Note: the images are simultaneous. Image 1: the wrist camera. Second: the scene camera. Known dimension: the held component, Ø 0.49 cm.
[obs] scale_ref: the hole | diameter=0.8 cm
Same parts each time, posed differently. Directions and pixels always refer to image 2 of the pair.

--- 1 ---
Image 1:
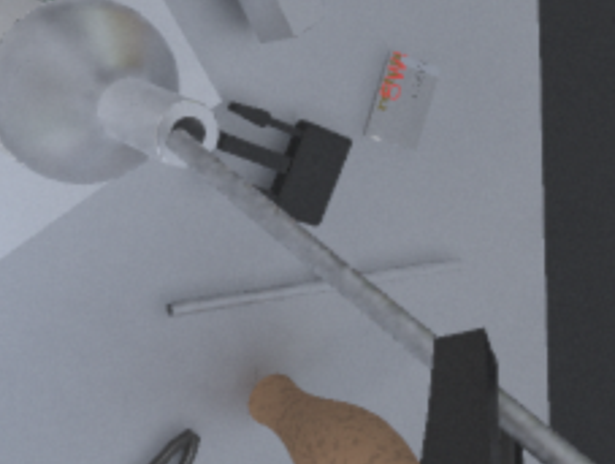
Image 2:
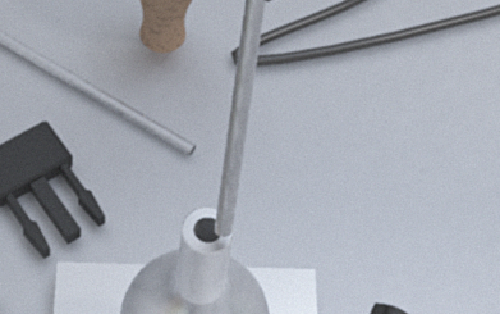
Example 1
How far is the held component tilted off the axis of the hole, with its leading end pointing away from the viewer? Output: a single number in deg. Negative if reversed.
-17
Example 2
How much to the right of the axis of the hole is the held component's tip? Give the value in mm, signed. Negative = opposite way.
4.2
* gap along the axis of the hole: 5.1 mm

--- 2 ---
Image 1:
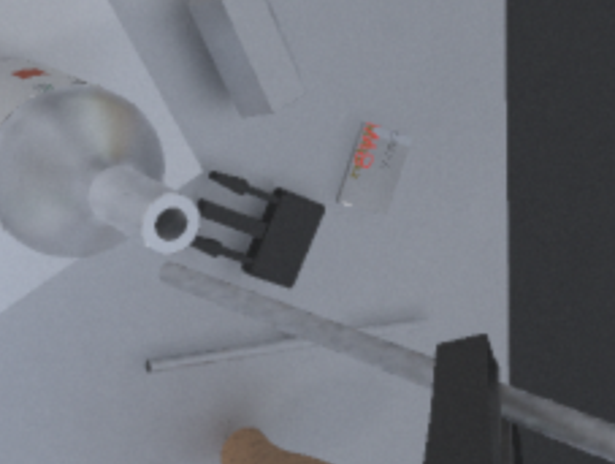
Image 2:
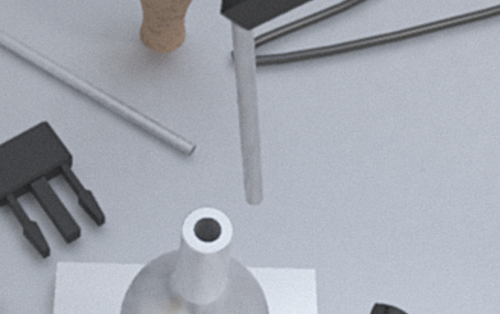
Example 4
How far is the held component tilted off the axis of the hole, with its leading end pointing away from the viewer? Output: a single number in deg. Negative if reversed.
0
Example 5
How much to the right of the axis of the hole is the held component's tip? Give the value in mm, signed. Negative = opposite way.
11.0
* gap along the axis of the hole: 21.7 mm

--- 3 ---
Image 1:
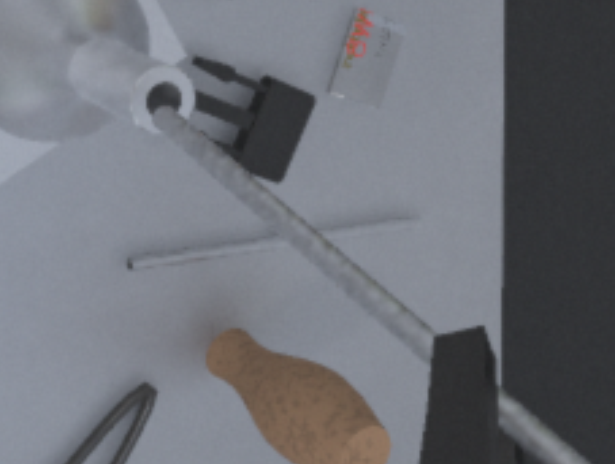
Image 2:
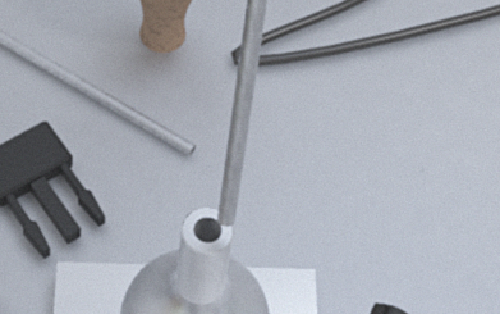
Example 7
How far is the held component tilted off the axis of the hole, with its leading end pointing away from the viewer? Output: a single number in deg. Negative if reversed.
-17
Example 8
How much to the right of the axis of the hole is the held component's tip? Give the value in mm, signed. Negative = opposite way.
4.6
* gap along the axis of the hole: 9.0 mm
